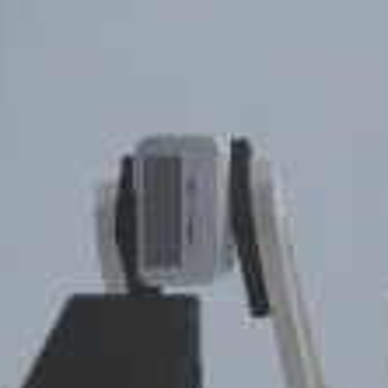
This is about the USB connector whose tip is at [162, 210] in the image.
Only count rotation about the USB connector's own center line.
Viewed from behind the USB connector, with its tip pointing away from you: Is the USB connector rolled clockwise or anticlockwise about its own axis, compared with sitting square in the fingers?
anticlockwise
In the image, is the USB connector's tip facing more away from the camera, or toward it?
toward
